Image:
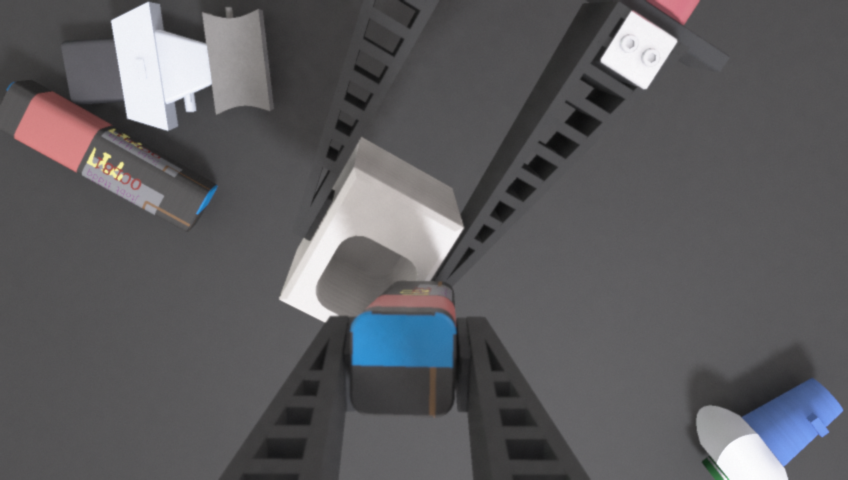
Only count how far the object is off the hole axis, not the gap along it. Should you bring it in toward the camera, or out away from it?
In toward the camera
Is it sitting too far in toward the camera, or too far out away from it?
Too far out away from it
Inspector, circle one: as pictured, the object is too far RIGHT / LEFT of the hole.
Right
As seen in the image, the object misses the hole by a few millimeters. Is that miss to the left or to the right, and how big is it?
To the right, 17.9 mm
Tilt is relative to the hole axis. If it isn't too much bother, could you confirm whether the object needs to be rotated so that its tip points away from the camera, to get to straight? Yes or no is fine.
No
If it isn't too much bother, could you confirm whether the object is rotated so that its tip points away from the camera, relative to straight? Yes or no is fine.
Yes
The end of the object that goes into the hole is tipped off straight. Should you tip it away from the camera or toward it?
toward
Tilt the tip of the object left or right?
Left
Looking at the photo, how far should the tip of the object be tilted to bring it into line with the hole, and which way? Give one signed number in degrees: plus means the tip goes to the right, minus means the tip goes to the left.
-5°
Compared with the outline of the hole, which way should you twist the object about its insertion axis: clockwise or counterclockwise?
Twist it clockwise.
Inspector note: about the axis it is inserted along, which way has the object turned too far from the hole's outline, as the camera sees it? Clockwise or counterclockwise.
counterclockwise
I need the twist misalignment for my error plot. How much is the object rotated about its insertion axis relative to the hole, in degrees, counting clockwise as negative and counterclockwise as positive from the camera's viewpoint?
30°
